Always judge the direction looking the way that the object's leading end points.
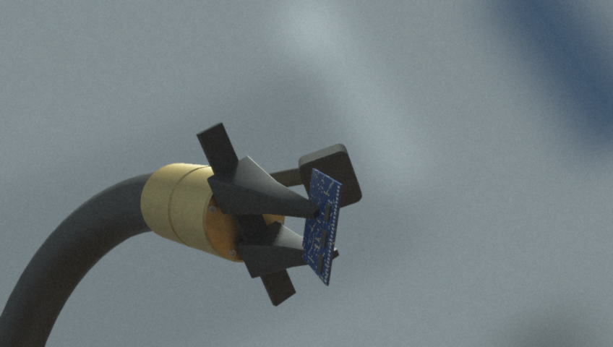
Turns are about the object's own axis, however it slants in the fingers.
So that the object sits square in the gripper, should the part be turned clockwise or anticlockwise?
clockwise
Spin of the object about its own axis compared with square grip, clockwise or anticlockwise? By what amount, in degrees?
30.4° anticlockwise
